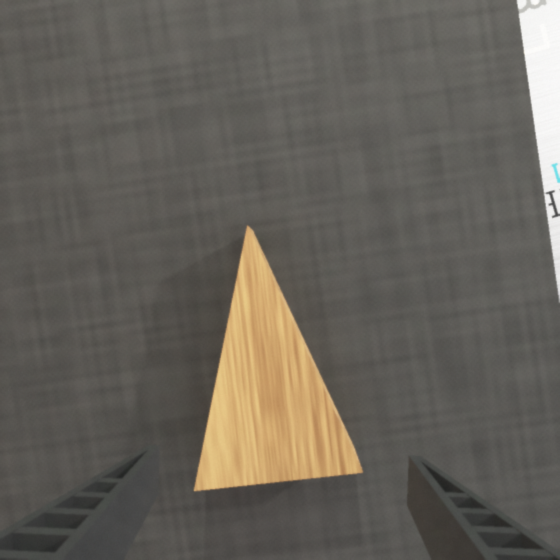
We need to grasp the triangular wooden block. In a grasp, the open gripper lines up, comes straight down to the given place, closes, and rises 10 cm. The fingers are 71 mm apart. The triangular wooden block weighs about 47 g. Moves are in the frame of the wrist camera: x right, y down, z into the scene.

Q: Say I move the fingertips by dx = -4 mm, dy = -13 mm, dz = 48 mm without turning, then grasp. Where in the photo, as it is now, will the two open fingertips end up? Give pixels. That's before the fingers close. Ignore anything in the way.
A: (180, 386) and (364, 393)

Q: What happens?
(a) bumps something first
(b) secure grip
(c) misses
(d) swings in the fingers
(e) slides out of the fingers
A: b

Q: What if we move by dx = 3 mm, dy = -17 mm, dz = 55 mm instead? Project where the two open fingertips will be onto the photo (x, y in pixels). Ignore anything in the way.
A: (201, 372) and (378, 379)

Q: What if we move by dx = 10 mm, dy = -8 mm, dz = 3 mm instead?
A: (195, 437) and (439, 447)

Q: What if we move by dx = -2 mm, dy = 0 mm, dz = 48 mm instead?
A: (185, 420) and (369, 427)
